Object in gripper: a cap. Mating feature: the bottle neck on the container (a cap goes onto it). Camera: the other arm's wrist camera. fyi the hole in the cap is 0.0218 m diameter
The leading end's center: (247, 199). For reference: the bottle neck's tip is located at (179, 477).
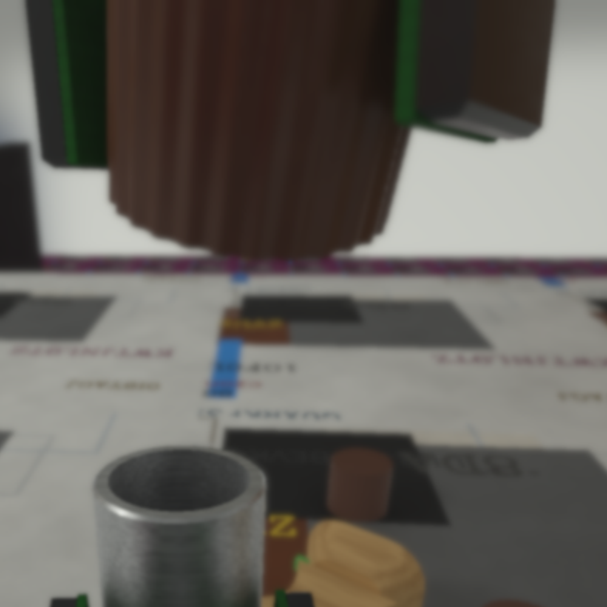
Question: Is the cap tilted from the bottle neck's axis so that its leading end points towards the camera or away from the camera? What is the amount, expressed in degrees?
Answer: 17 degrees away

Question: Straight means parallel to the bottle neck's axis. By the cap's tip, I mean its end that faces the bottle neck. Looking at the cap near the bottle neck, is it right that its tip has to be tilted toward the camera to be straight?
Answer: Yes

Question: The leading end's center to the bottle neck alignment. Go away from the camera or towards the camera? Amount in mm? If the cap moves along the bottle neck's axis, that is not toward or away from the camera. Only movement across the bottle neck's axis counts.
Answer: 5.2 mm away

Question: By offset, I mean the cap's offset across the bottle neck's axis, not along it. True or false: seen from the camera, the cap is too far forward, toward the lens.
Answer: True

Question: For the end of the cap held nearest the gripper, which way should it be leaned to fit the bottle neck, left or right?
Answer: left

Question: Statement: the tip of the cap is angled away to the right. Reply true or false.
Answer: false

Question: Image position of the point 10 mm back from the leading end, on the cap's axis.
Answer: (263, 77)

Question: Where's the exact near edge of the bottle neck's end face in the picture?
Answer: (175, 518)

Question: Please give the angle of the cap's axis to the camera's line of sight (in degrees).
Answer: 70

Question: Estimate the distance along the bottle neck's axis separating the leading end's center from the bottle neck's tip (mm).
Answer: 30.8

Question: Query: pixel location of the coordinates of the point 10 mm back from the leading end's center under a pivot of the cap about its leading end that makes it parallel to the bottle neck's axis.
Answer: (249, 74)

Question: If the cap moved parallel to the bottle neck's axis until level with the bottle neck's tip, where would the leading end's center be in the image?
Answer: (241, 498)

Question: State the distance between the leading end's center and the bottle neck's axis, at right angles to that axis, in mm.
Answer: 8.8
